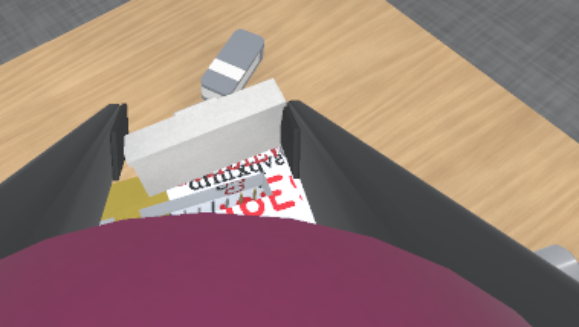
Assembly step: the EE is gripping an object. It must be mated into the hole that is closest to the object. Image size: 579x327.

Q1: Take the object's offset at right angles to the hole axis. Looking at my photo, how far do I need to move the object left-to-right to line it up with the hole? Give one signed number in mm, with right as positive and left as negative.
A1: -2 mm
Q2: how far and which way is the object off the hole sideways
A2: 2 mm right
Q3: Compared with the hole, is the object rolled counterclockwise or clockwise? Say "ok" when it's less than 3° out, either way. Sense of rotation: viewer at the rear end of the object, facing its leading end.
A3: ok
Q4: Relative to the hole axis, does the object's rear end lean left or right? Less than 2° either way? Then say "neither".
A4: Left
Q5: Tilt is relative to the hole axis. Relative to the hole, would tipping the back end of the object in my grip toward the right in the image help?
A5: Yes
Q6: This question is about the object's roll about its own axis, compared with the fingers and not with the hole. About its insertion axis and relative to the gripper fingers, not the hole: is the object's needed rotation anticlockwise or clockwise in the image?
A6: clockwise
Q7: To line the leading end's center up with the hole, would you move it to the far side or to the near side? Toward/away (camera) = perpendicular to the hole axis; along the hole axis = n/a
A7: Near side
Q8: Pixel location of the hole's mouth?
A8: (206, 201)
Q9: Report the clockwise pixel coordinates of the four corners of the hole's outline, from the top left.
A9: (139, 209), (263, 172), (273, 194), (145, 233)
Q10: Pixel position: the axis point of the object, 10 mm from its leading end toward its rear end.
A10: (207, 140)
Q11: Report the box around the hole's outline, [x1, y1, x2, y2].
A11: [139, 172, 273, 233]
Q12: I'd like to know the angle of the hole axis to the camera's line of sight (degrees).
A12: 26
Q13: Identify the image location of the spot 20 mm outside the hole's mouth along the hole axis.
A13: (205, 166)
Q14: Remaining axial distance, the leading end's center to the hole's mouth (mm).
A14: 22 mm
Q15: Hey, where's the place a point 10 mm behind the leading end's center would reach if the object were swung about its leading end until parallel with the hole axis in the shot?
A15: (213, 138)
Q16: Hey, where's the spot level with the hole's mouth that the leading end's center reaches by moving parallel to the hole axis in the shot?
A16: (213, 198)
